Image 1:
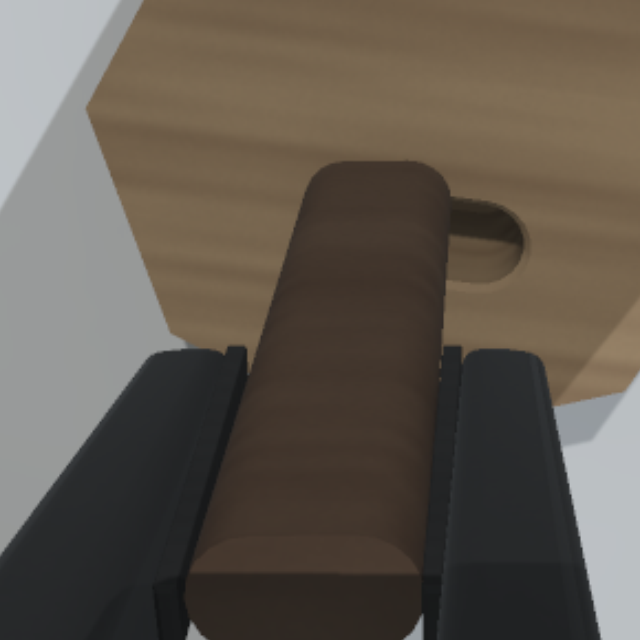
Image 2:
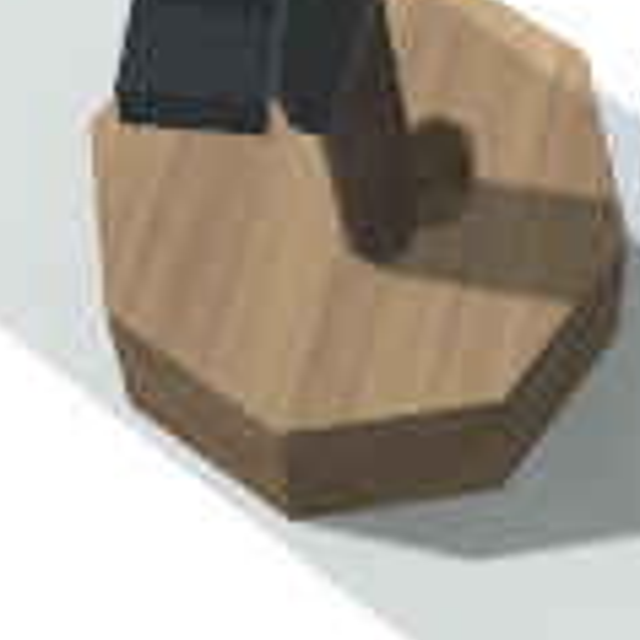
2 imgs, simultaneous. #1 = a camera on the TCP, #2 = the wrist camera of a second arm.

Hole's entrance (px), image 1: (449, 243)
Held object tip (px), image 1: (378, 201)
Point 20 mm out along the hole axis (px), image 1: (441, 335)
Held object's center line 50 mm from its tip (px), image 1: (336, 427)
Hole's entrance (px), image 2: (435, 169)
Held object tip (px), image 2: (382, 209)
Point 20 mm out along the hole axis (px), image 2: (432, 90)
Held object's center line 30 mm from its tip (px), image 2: (353, 82)
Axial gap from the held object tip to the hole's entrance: 2 mm
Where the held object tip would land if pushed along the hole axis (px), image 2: (383, 217)
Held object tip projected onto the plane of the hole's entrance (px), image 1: (379, 192)
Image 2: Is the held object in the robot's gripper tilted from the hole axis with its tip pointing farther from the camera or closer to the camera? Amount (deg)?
Closer, 2°
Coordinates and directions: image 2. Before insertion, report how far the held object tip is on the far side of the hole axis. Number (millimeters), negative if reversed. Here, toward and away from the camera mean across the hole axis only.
-6
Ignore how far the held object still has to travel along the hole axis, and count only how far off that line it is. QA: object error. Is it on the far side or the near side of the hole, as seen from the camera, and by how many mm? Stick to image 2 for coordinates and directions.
Near side, 6 mm
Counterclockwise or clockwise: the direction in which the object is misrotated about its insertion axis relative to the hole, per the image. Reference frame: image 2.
counterclockwise
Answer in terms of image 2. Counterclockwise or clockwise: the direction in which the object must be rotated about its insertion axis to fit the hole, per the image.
clockwise
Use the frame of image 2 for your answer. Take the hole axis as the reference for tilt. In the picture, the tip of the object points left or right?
right
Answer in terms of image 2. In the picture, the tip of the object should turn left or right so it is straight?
left
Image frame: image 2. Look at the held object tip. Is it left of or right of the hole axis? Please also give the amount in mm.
Left, 7 mm
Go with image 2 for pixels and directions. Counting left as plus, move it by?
-7 mm
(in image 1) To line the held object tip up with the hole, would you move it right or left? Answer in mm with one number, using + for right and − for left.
+8
